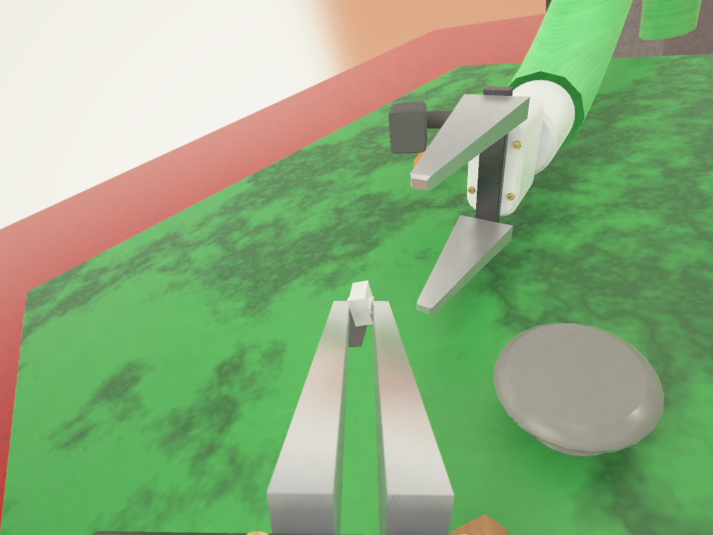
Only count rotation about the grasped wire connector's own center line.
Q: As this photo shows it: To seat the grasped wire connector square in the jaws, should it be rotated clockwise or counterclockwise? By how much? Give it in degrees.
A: Clockwise, 15°

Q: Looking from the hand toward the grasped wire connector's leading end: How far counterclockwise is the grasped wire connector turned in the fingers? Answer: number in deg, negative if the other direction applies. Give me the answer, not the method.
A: 15

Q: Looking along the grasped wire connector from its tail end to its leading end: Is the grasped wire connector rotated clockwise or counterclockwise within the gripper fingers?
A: Counterclockwise
